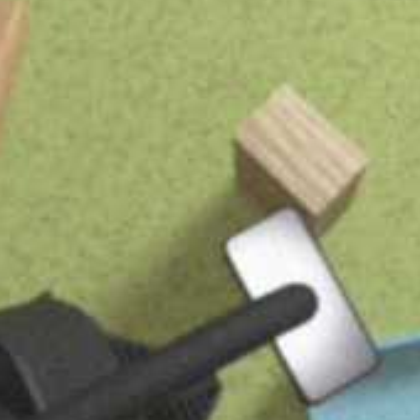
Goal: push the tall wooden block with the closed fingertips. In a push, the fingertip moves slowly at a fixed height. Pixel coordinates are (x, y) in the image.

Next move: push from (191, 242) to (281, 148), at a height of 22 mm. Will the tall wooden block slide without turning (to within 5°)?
No
